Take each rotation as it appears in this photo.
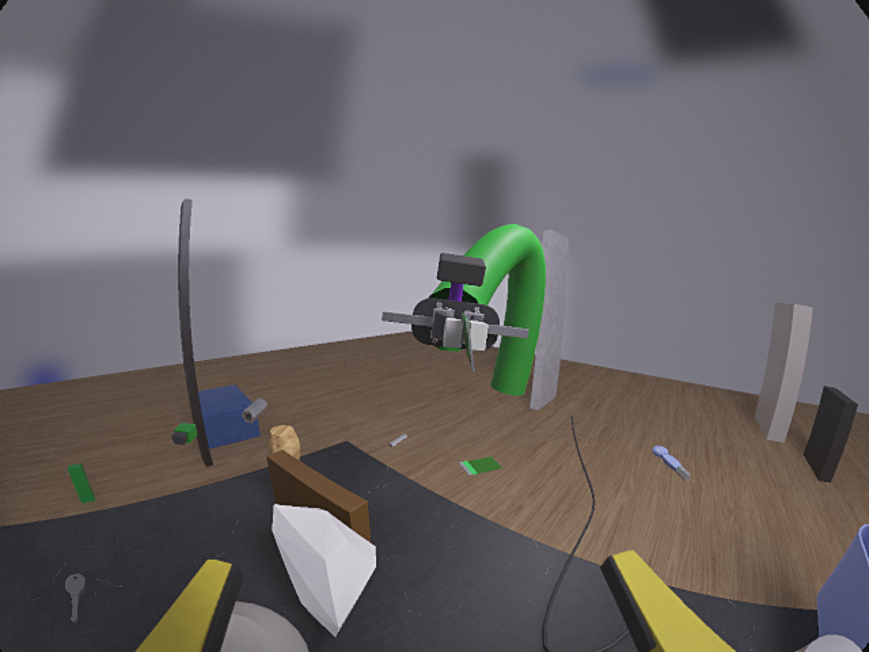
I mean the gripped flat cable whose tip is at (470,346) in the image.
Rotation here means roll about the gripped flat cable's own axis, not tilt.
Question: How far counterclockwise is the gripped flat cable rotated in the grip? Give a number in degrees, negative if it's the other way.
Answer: 15
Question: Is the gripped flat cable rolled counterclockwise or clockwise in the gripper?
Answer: counterclockwise
